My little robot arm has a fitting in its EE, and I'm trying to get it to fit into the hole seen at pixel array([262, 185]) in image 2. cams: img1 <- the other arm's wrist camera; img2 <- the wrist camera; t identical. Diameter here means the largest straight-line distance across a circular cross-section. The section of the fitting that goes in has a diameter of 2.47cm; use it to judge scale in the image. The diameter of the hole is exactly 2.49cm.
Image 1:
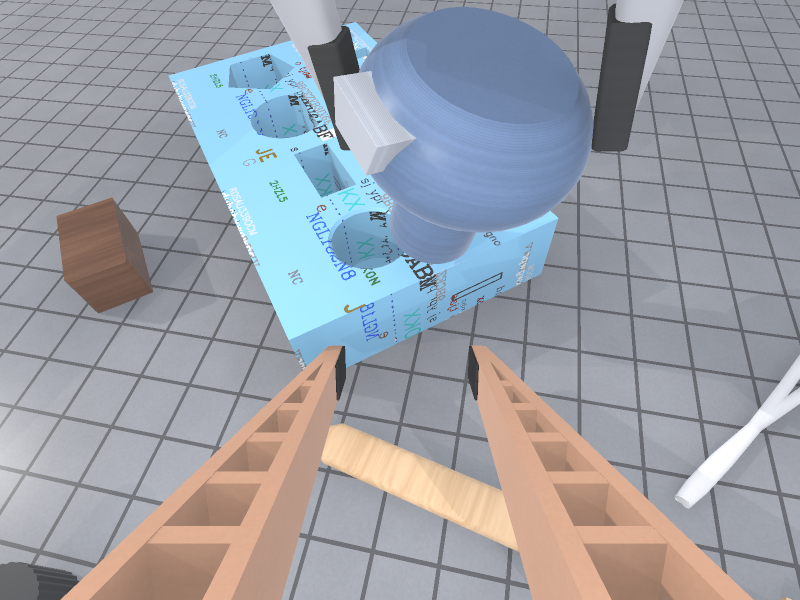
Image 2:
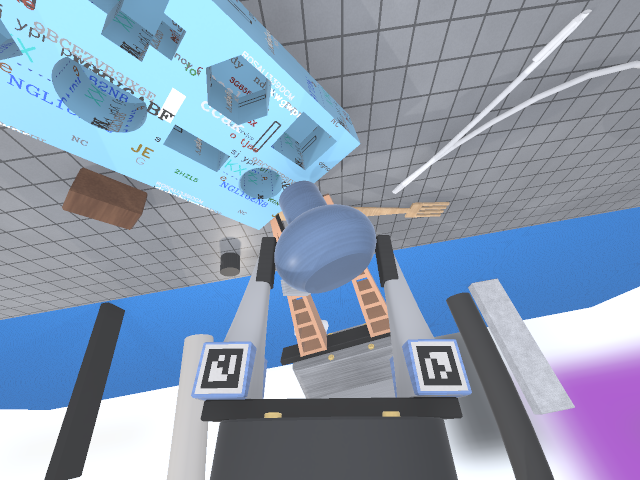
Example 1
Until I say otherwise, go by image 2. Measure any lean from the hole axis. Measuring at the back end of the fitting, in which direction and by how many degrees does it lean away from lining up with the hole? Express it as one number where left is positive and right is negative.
-14.2°

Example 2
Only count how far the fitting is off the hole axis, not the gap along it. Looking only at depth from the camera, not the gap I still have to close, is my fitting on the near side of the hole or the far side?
It's on the far side.

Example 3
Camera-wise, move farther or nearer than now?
Nearer

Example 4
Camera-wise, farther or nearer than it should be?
Farther

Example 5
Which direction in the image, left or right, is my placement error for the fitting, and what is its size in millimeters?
Right, 20.5 mm
